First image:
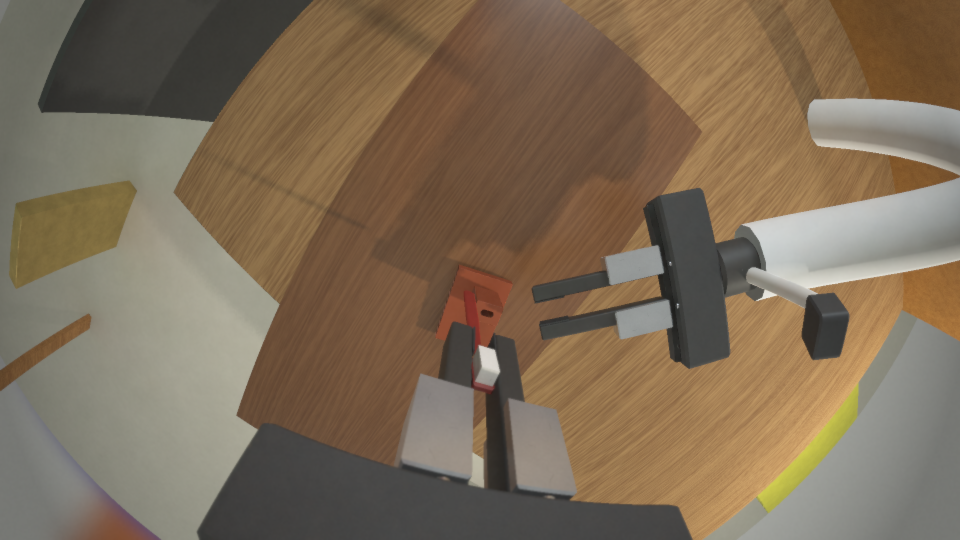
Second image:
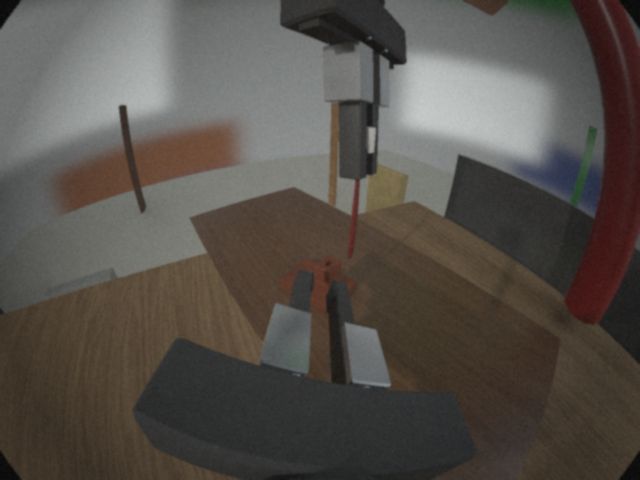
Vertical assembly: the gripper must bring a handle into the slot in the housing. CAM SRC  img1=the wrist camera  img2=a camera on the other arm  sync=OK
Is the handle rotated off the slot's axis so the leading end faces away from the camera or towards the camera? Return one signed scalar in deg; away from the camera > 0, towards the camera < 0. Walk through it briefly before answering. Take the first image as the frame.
Leading end at (468, 292)
50 mm back along its center line: (472, 316)
If it were straight, that would be at (472, 316)
The difference has a component of 0.0 px away from the camera
At about 1.32 px/mm, that's 0.0 / 1.32 = 0.0 mm
Its tail end leans asin(0.0 / 50) = 0° that way
Answer: 0

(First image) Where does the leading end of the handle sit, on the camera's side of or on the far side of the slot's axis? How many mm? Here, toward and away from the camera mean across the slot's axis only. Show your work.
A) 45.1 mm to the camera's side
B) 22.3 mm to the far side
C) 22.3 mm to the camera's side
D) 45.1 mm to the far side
The first image: leading end at (468, 292), slot at (487, 313)
The second image: leading end at (350, 257), slot at (328, 263)
Let g be the gap along the axis, d the offset away from the first image's camera, and s the offset to the right in the first image
s ≈ -11.6 mm
In the first image it looks -20.6 mm out along the axis: 0.41 g + 0.91 d + 0.04 s = -20.6
In the second image it looks 7.0 mm out along the axis: 0.79 g + 0.02 d - 0.62 s = 7.0
Solving: g = 0.3 mm, d = -22.3 mm
Answer: C

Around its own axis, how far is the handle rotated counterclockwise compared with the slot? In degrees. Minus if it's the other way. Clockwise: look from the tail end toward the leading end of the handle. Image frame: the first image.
-2

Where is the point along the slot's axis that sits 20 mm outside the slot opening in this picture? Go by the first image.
(489, 323)

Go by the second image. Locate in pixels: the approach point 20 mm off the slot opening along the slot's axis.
(329, 247)

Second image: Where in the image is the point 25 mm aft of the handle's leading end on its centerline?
(352, 237)

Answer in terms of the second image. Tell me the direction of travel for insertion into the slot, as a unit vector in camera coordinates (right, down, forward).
[-0.02, 0.84, 0.54]

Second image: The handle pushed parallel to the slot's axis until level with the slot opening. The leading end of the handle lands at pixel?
(350, 257)

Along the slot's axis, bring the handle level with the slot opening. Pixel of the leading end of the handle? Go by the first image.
(468, 291)
